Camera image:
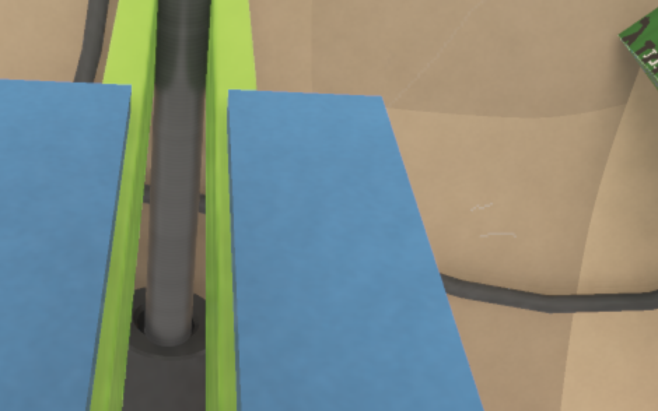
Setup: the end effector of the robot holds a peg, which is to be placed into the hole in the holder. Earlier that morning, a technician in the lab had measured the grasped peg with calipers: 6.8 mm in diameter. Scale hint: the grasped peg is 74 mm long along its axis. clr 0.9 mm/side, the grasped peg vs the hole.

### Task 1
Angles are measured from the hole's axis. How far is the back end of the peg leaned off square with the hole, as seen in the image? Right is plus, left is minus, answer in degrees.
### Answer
-5°
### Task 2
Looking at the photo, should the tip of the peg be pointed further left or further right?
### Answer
It should be pointed further left.
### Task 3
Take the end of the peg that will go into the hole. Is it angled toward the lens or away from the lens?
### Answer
Away from the lens
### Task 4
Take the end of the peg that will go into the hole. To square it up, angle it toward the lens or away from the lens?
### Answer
Toward the lens
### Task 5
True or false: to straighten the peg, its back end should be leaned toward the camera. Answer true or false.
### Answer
false
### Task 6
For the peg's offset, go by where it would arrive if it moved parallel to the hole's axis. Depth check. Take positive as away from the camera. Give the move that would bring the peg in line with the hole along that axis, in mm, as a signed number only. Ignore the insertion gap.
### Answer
+3
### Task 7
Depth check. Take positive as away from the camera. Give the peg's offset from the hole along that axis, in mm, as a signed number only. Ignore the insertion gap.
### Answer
-3
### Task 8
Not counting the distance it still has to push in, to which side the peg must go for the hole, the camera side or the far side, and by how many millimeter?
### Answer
To the far side, 3 mm.
